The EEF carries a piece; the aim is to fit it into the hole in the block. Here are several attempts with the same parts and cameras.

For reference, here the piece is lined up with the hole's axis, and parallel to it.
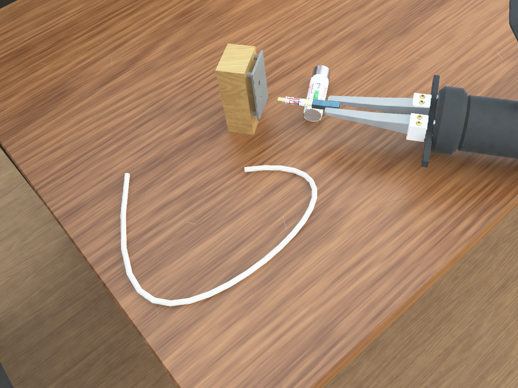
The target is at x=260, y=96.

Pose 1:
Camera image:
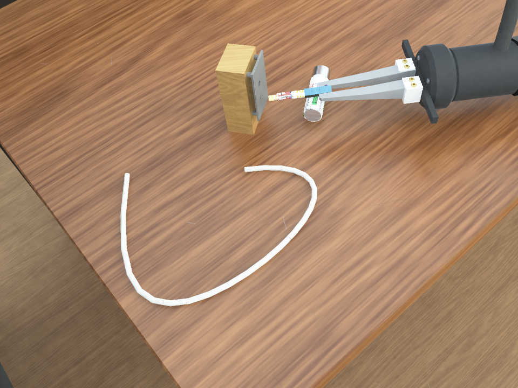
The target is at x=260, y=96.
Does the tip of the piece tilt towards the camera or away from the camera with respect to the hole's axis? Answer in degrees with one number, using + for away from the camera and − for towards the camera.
-15
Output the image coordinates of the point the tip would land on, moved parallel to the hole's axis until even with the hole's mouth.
x=257, y=96
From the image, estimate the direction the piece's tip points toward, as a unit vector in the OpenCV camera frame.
[-0.99, 0.12, 0.02]

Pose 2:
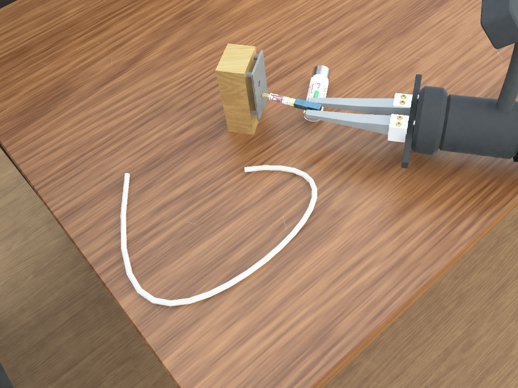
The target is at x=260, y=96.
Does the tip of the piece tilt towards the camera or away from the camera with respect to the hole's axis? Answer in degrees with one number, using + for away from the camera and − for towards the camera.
+6
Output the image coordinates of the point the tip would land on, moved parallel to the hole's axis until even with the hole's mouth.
x=261, y=94
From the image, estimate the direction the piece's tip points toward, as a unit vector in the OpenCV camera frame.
[-0.91, -0.29, 0.30]
